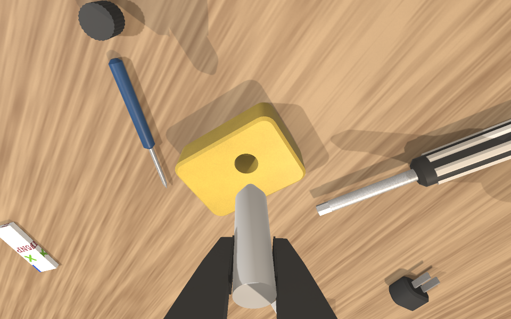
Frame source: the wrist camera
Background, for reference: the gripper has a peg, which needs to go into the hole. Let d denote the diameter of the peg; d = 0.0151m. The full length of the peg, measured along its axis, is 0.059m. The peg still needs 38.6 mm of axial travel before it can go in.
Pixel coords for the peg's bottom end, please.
[250, 188]
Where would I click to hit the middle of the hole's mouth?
[246, 163]
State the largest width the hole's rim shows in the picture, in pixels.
24
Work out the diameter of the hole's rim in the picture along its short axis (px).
20
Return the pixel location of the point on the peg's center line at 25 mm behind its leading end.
[251, 223]
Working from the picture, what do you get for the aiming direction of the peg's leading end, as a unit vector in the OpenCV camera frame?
[-0.04, -0.54, 0.84]
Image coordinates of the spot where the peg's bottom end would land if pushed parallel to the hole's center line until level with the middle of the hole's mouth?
[251, 149]
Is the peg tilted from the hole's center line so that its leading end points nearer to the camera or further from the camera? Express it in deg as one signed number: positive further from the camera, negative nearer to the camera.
0
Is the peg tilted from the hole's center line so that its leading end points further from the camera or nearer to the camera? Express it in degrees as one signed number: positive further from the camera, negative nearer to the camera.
0
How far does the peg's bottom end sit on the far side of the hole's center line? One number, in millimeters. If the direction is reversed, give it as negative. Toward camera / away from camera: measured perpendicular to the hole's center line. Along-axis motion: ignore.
-10.8
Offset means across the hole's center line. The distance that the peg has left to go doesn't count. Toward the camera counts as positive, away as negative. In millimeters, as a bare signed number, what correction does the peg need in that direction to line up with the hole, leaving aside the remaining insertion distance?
-10.8
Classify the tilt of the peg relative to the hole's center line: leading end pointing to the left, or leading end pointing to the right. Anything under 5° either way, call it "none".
none
